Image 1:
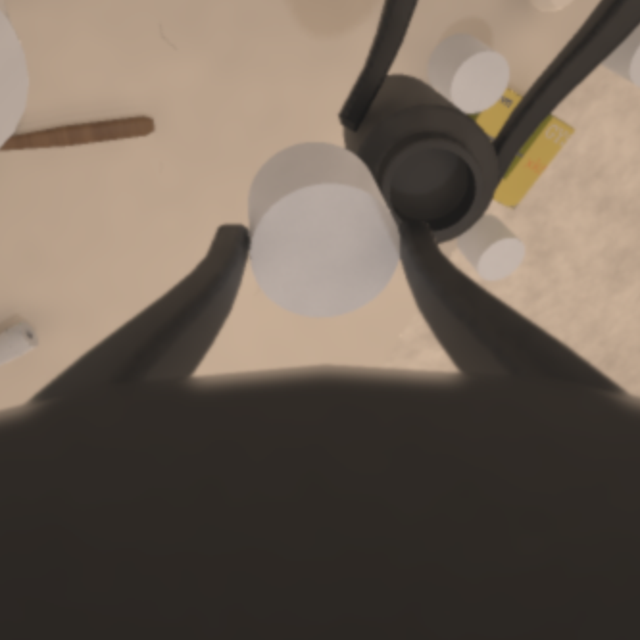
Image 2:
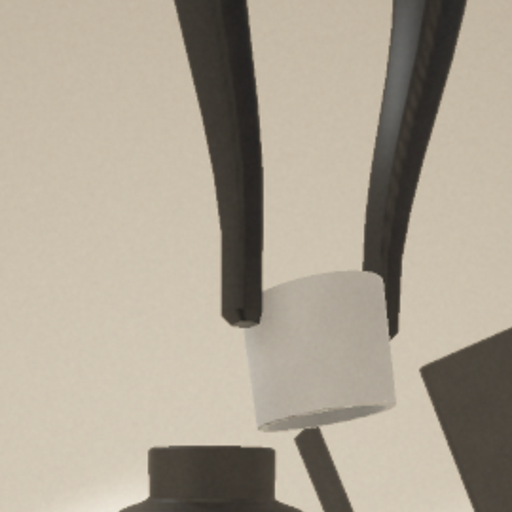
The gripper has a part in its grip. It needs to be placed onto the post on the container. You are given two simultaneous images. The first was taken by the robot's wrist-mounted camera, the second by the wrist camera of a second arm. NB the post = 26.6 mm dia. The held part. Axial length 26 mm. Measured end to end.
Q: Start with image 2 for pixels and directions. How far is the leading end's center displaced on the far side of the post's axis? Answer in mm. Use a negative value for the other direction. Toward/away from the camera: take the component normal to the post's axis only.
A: 17.8
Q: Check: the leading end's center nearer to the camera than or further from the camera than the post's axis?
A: Further
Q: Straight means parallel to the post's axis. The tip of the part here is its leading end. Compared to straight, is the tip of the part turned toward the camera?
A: Yes
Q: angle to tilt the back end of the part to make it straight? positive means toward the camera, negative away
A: +2°
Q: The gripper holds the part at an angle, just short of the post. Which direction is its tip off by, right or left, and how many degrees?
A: Right, 9 degrees
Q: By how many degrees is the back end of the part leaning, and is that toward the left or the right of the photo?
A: 9°, toward the left.
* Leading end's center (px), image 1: (312, 203)
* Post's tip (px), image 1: (432, 190)
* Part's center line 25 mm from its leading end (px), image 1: (325, 251)
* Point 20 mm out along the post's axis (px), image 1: (447, 214)
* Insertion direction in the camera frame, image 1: [0.01, -0.33, 0.94]
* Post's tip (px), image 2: (212, 448)
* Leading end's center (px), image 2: (325, 418)
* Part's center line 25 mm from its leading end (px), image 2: (311, 304)
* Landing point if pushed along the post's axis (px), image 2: (324, 451)
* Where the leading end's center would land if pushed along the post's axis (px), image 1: (313, 195)
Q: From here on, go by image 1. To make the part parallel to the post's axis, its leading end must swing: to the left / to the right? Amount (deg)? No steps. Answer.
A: Right, 4 degrees
